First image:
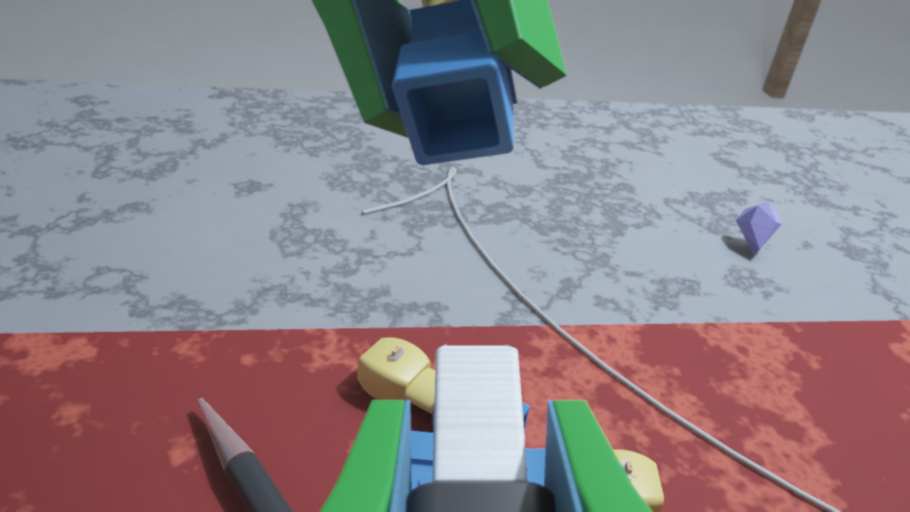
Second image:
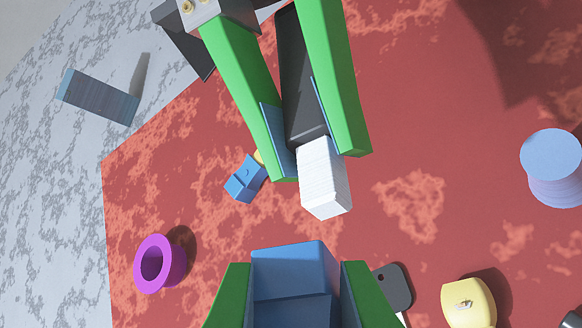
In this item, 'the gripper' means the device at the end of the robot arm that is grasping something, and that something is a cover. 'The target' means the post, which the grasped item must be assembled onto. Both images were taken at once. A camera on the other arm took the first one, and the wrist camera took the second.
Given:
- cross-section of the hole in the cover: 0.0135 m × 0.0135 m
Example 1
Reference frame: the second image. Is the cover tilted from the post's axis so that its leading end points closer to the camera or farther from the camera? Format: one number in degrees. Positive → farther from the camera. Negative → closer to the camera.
-1.8
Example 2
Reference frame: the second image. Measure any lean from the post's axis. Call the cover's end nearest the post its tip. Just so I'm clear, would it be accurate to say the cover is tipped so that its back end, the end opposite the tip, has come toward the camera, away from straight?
No
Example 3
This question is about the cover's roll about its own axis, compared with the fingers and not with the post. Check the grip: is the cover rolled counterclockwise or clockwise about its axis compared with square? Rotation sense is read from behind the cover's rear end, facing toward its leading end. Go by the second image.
Counterclockwise
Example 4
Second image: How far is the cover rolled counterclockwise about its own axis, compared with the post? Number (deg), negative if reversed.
-12.6
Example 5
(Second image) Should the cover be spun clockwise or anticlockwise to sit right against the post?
anticlockwise
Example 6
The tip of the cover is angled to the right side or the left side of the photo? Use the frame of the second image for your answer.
It is angled to the right side.
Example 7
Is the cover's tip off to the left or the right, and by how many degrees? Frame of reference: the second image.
The right, 3.2°
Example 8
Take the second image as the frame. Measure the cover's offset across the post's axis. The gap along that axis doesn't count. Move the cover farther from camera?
Yes
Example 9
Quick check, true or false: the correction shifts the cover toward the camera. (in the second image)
False
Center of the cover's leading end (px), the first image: (454, 118)
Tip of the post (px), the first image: (475, 364)
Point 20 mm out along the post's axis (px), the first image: (473, 278)
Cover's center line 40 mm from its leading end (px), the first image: (466, 11)
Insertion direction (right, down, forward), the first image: [0.00, 0.70, -0.72]
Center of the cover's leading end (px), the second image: (296, 257)
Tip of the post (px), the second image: (327, 210)
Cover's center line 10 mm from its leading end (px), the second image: (297, 298)
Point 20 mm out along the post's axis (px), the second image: (335, 267)
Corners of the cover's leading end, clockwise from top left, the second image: (249, 250), (321, 238), (340, 264), (275, 274)
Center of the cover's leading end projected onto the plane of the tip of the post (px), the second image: (288, 164)
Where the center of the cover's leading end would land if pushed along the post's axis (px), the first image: (454, 231)
